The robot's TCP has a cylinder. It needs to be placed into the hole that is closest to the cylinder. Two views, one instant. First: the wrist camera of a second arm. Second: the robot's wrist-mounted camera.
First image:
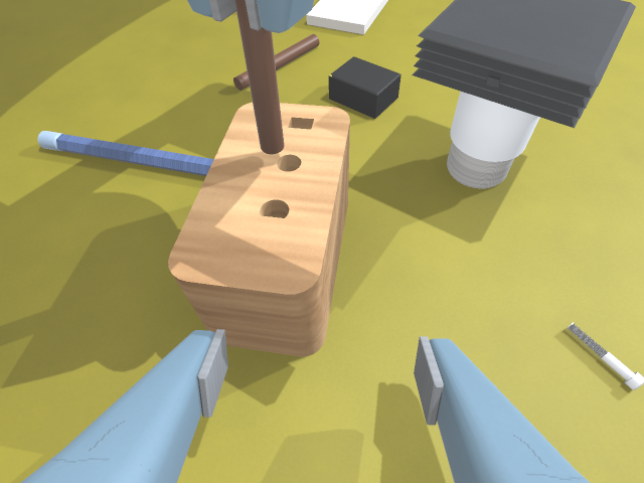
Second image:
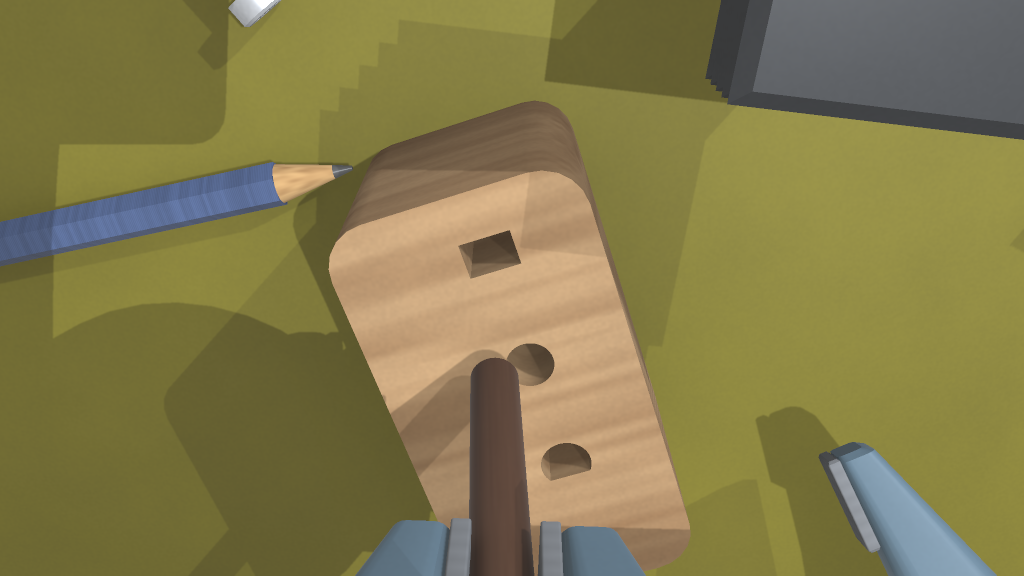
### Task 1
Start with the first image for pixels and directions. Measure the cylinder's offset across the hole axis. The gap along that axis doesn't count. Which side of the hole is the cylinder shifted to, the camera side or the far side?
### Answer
The far side, 3.2 mm.
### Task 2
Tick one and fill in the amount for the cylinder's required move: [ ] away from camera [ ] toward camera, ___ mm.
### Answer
Toward camera, 3.2 mm
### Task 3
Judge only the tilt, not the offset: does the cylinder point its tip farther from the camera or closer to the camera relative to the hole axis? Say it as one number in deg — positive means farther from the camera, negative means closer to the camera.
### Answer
+1
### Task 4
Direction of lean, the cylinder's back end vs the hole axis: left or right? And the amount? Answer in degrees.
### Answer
1 degree right
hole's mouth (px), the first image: [289, 162]
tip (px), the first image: [272, 146]
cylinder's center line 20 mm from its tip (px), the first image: [263, 84]
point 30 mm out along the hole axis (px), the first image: [276, 67]
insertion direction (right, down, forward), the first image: [0.03, 0.60, 0.80]
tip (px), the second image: [494, 378]
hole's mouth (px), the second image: [530, 364]
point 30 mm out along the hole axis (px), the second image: [535, 489]
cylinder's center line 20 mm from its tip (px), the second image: [497, 461]
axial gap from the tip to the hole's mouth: 4.3 mm
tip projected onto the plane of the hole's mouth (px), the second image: [494, 363]
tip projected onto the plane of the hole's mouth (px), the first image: [274, 157]
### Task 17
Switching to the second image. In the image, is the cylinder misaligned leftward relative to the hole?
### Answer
Yes
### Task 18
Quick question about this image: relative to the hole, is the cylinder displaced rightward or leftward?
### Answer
It's displaced leftward.
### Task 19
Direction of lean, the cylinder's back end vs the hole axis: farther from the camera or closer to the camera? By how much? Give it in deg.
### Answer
0 degrees
